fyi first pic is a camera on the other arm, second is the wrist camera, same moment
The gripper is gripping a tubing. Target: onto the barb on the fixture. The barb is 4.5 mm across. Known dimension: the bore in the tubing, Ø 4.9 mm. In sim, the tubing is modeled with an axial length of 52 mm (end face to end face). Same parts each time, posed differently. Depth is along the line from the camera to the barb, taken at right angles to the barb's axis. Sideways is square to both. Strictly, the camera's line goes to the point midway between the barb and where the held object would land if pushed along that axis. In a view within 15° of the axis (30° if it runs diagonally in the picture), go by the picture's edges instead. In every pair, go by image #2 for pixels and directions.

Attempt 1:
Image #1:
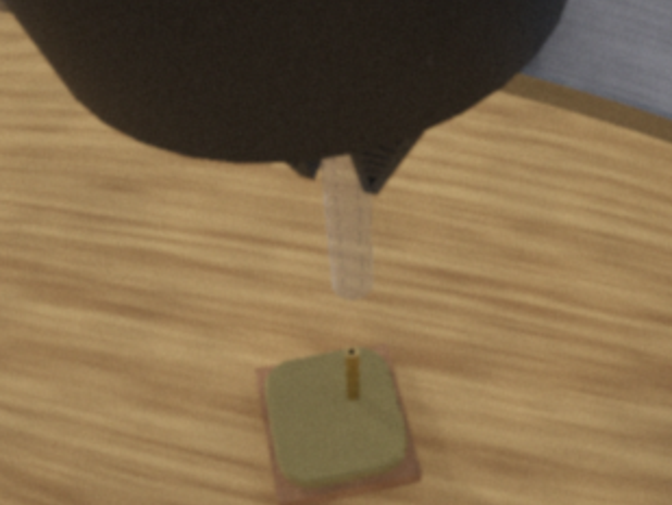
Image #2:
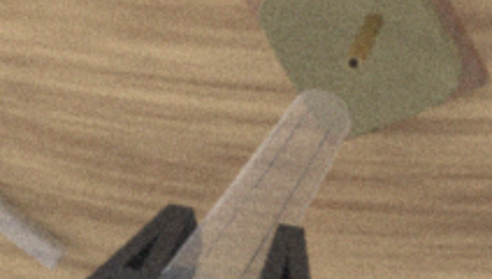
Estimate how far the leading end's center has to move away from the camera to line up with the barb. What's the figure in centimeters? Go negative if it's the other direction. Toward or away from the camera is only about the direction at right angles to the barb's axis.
+0.21

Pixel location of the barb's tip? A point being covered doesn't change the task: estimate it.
(353, 63)

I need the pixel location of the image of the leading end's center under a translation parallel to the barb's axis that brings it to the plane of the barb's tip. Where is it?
(353, 53)

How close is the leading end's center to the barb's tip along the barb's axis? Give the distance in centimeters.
2.90 cm

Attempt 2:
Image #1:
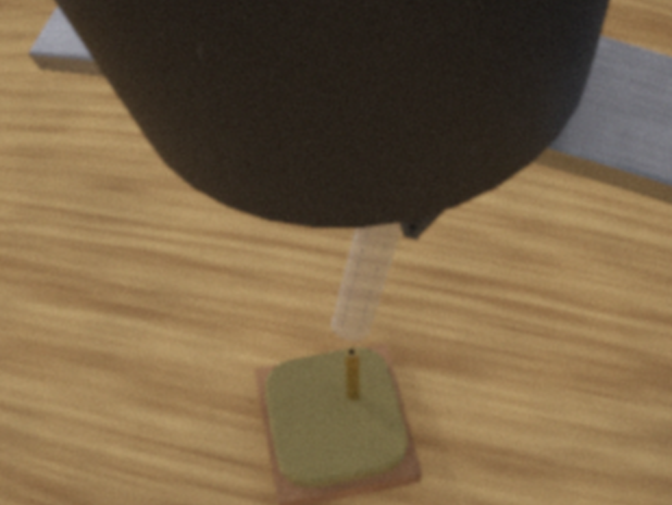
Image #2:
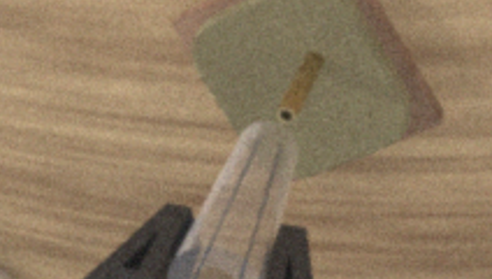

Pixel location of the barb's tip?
(286, 115)

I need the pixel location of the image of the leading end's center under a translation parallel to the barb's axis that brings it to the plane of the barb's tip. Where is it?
(285, 115)

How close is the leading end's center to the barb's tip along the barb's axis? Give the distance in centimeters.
1.25 cm

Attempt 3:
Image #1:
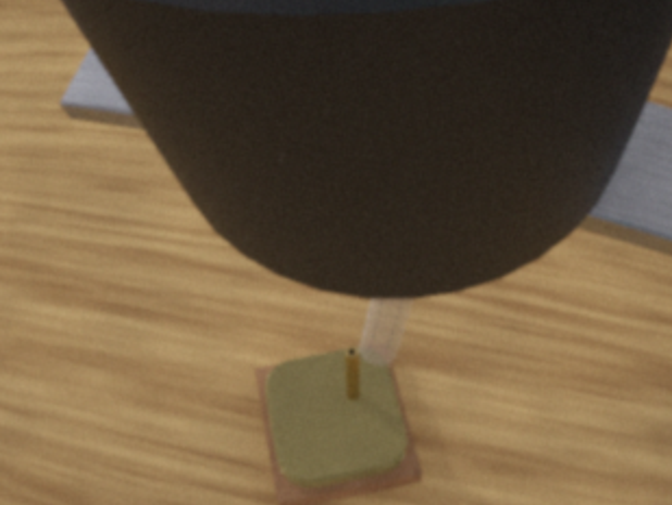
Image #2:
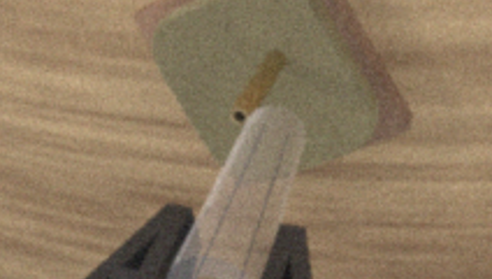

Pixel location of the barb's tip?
(239, 116)

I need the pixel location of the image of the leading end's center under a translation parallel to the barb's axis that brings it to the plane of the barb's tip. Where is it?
(280, 122)

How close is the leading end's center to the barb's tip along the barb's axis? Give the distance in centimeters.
0.39 cm

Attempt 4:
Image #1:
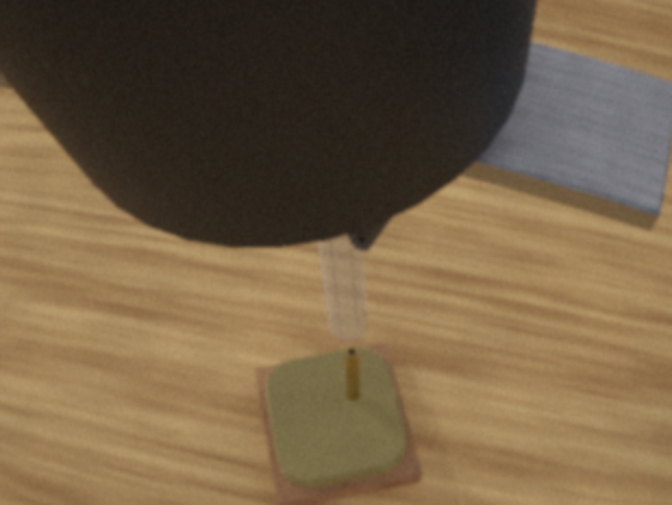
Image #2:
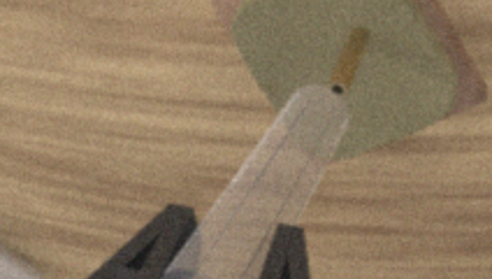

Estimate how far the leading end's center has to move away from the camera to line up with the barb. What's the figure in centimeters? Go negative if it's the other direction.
+0.07

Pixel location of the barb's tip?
(337, 90)

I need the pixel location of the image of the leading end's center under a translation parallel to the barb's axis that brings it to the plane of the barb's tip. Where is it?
(331, 84)

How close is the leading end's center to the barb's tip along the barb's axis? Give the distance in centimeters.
1.08 cm

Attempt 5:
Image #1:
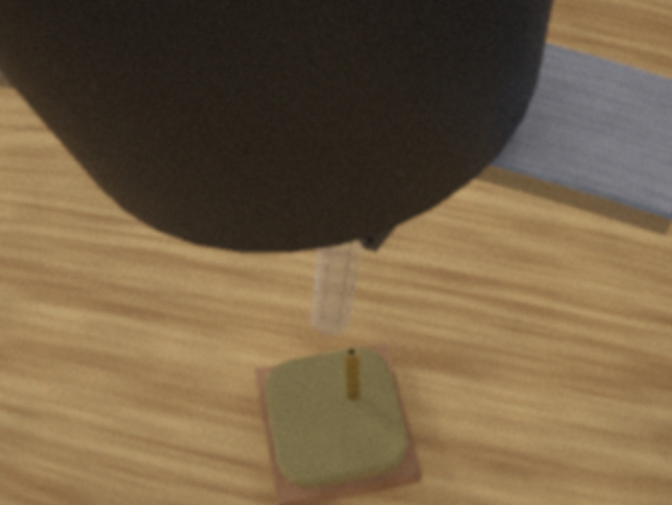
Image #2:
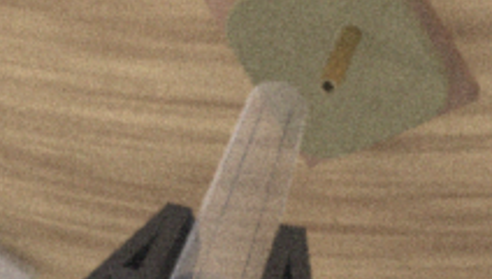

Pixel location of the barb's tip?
(327, 86)

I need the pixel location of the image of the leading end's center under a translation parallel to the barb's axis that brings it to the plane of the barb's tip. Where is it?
(294, 78)

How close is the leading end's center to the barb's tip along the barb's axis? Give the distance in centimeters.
1.20 cm

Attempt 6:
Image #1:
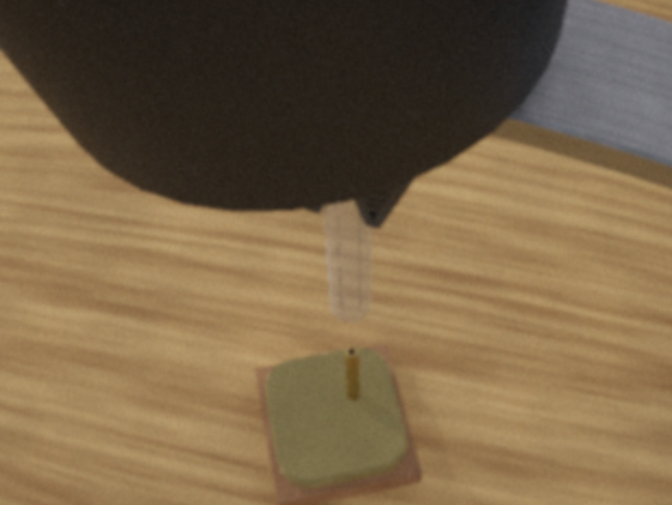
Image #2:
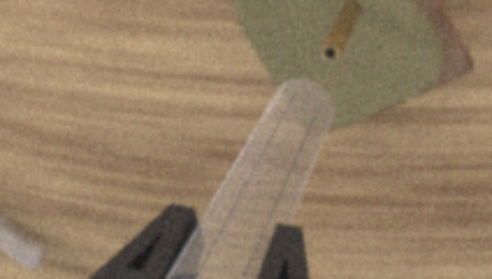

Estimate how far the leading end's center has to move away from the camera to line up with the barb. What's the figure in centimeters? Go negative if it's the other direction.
0.00

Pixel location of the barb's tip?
(330, 53)

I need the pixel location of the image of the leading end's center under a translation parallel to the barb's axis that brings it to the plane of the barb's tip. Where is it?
(330, 53)

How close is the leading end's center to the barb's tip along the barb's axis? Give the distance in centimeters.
2.25 cm
